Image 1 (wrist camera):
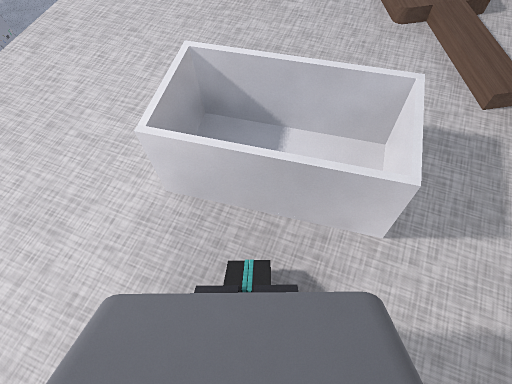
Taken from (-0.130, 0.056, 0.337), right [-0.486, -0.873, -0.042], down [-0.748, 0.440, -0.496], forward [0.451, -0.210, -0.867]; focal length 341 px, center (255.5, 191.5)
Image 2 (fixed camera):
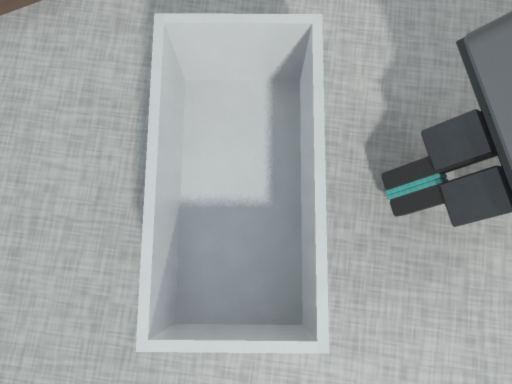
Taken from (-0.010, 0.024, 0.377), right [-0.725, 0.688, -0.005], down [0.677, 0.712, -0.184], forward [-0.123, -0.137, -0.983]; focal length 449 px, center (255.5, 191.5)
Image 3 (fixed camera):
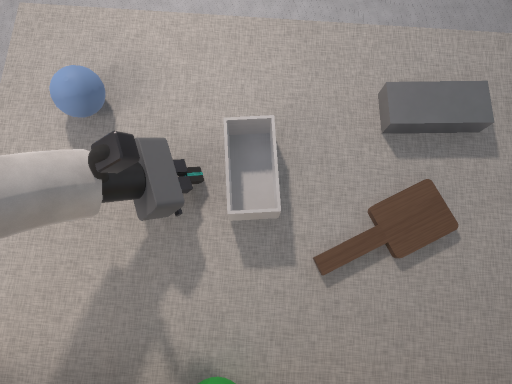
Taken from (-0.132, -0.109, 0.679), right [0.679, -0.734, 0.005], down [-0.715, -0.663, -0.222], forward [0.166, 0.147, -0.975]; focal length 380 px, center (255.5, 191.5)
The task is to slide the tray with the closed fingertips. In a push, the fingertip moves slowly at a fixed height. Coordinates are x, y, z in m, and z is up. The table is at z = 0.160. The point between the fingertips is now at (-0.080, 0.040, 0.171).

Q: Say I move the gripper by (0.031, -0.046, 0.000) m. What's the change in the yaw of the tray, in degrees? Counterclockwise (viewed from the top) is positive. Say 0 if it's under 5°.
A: 16

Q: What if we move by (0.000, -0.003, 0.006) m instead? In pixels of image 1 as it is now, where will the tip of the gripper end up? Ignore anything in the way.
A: (254, 262)
